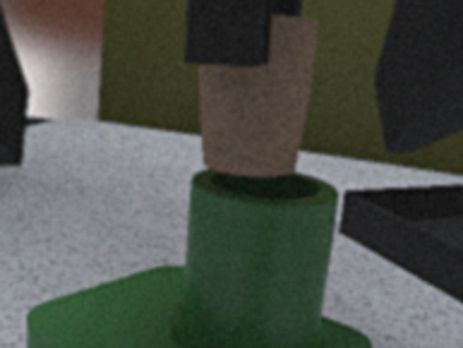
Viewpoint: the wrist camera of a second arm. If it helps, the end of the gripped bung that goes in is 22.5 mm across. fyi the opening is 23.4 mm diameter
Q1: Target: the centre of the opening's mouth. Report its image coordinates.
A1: (265, 183)

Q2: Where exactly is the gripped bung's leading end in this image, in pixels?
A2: (249, 165)

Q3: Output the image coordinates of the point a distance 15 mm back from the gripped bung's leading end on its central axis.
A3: (254, 93)

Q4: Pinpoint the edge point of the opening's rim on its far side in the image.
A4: (266, 170)

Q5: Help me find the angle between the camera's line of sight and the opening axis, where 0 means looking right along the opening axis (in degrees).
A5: 75.6°

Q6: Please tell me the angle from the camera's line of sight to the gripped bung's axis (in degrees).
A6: 77.8°

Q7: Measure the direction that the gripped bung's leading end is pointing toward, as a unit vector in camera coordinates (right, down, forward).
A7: [-0.07, 0.98, 0.21]

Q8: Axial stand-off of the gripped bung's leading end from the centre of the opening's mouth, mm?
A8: 3.8 mm

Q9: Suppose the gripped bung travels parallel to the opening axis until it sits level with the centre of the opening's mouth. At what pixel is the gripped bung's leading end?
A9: (247, 182)

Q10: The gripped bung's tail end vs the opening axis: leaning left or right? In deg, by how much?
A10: left, 1.6°

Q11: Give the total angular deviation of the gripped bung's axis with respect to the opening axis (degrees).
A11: 1.7°
